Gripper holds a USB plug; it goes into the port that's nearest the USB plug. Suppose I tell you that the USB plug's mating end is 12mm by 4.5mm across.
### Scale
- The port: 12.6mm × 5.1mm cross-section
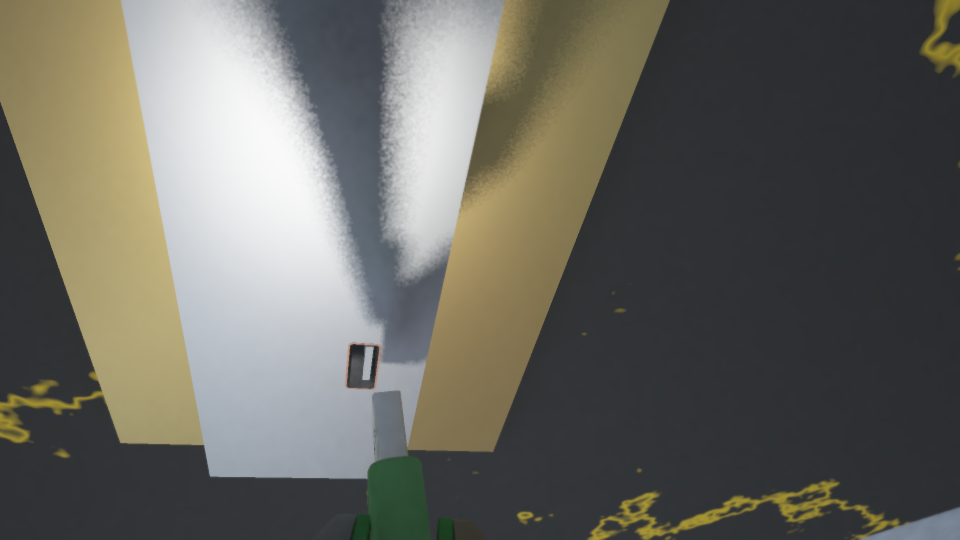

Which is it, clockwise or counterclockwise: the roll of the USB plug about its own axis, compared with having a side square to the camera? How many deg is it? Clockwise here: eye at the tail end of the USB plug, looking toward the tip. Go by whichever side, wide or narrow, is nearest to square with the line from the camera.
clockwise, 4 degrees
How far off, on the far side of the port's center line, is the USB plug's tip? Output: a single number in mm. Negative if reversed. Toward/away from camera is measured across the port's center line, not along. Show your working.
Tip at [385, 407], port at [362, 367]
Gap along the axis ≈ 10.5 mm
Pushed straight in, it lands at [386, 358]
Its miss has a component of 9.2 px toward the camera
Scale that way ≈ 3.5 px/mm
Offset = 9.2 / 3.5 = 2.6 mm
Final answer: -2.6
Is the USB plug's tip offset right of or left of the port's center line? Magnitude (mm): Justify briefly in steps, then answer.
Tip at [385, 407], port at [362, 367]
Gap along the axis ≈ 10.5 mm
Pushed straight in, it lands at [386, 358]
Its miss has a component of 23.6 px right
Scale that way ≈ 5.58 px/mm
Offset = 23.6 / 5.58 = 4.2 mm
Final answer: right, 4.2 mm
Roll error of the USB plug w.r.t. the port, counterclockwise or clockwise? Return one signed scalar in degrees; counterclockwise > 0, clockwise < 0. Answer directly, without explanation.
4
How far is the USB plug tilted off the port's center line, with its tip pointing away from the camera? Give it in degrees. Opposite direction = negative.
-10
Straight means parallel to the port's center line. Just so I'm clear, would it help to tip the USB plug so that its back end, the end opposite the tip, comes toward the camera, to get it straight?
Yes
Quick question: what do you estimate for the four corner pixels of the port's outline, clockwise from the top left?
[350, 343], [379, 345], [373, 388], [346, 387]
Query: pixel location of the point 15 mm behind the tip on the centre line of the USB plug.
[394, 497]
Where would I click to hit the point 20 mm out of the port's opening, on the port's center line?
[356, 467]
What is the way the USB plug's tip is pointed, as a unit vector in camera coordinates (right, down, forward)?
[-0.19, -0.79, 0.59]
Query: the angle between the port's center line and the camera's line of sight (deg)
51 degrees
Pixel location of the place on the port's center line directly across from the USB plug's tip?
[359, 416]
